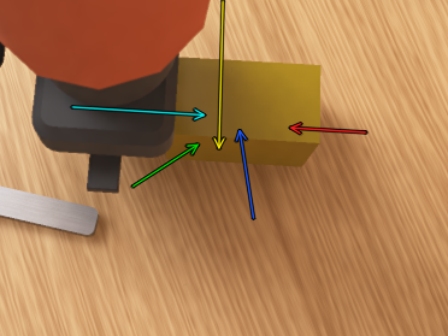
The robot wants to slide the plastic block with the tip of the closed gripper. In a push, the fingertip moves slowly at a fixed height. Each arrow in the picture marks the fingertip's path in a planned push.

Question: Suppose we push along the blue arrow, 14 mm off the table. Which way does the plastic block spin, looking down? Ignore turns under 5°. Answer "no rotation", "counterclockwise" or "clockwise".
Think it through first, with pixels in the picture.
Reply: The push goes from (253, 218) to (239, 130).
In the picture, it goes mostly up.
The center of mass is at (239, 114). Projected to the push's height, it's at (238, 118).
The push's line passes through the center of mass.
Pushing up, through the center of mass, slides it with almost no turn.
Answer: no rotation
